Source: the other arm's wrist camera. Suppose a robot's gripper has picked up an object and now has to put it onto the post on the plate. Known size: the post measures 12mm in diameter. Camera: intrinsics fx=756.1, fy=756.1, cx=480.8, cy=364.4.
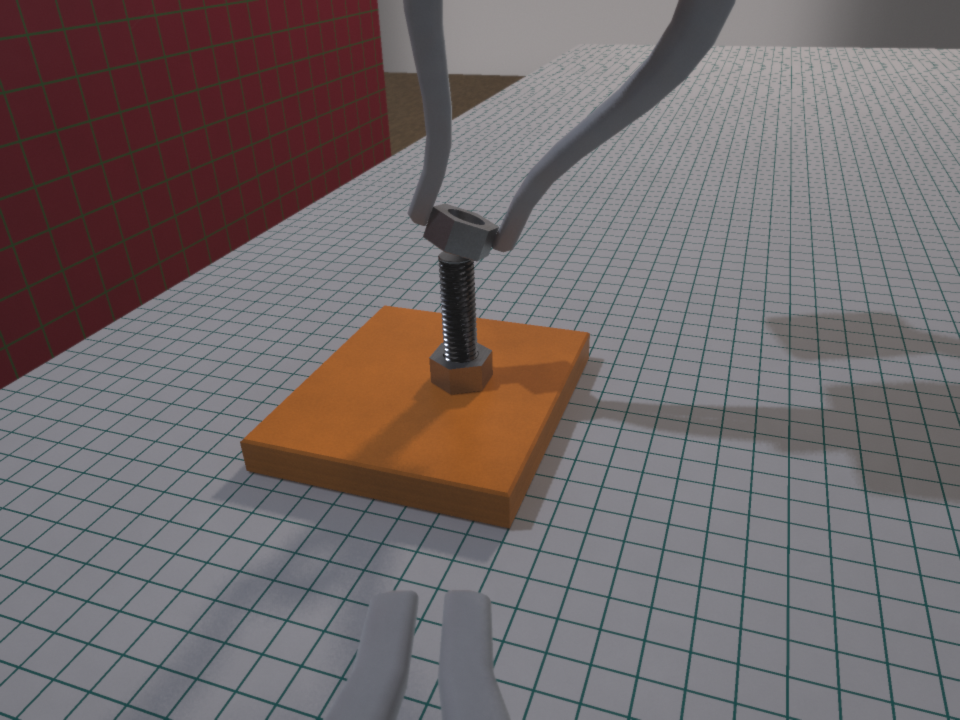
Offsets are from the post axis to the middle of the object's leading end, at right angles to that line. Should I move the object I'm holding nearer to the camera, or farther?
I should move it farther.
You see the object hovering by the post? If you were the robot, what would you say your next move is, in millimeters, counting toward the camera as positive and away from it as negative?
-4.1 mm
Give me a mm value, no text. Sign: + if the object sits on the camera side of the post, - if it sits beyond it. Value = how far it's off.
4.1
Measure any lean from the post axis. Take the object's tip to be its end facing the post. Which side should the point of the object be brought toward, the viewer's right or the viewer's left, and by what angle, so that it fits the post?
The viewer's right, 22°
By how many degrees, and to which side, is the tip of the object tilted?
22° to the left
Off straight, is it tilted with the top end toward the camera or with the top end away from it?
Top away
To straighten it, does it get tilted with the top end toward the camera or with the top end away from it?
Top toward
